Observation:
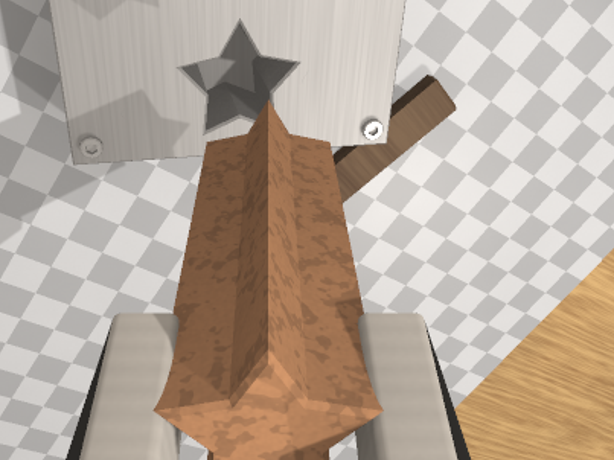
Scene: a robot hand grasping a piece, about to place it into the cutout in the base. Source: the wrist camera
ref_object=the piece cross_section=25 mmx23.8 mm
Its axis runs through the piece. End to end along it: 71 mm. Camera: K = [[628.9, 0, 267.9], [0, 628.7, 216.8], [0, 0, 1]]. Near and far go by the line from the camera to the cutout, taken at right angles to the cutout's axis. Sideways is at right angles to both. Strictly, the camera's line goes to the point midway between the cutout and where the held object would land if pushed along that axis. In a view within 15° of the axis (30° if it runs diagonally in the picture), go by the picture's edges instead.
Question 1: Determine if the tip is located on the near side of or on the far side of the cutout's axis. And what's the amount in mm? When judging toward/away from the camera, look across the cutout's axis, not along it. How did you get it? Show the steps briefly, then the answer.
Tip at [268, 158], cutout at [239, 84]
Gap along the axis ≈ 44.3 mm
Pushed straight in, it lands at [234, 84]
Its miss has a component of 2.1 px to the near side
Scale that way ≈ 3.57 px/mm
Offset = 2.1 / 3.57 = 0.6 mm
Answer: near side, 0.6 mm
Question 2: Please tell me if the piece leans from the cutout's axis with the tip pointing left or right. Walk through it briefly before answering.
Tip at [268, 158]
50 mm back along its center line: [268, 317]
If it were straight, that would be at [340, 314]
The difference has a component of 65.7 px left
At about 7.12 px/mm, that's 65.7 / 7.12 = 9.2 mm
Its rear end leans asin(9.2 / 50) = 11° that way, so its tip points right
Answer: right
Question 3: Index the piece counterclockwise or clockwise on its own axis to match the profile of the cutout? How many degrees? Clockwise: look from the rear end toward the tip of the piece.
clockwise, 1 deg
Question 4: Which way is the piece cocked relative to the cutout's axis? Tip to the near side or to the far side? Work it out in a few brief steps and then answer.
Tip at [268, 158]
50 mm back along its center line: [268, 317]
If it were straight, that would be at [340, 314]
The difference has a component of 23.0 px to the near side
At about 5.27 px/mm, that's 23.0 / 5.27 = 4.4 mm
Its rear end leans asin(4.4 / 50) = 5° that way, so its tip points to the far side
Answer: far side
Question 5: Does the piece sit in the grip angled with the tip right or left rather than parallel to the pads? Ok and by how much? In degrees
0 deg
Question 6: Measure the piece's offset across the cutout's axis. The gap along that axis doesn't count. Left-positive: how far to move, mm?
-1.3 mm
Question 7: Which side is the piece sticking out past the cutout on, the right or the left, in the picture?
left
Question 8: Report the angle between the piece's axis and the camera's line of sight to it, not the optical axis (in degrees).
26 deg
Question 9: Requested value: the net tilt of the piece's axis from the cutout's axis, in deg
12 deg
